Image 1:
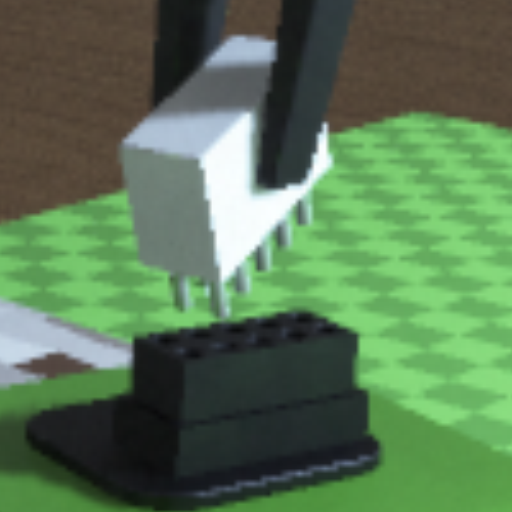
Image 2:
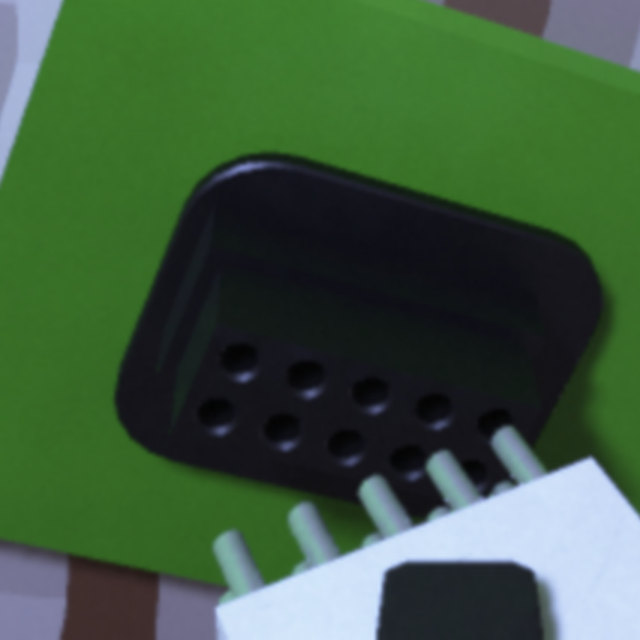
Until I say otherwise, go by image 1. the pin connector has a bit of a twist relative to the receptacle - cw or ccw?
ccw
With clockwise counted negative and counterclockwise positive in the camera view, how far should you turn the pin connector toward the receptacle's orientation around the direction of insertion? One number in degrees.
-23°
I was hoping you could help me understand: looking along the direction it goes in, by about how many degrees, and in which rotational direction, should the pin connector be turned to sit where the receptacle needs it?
23° clockwise
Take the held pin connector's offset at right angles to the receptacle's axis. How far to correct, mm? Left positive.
-1 mm
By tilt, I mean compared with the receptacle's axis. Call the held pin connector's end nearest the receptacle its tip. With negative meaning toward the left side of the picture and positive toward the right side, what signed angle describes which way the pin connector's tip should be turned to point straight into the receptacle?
-10°
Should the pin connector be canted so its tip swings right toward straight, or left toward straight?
Left
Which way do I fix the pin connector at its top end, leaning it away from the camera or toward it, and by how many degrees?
Away from the camera, 18°
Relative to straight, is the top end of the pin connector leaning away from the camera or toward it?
It leans 18 degrees toward the camera.
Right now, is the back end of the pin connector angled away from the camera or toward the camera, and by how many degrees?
Toward the camera, 18 degrees
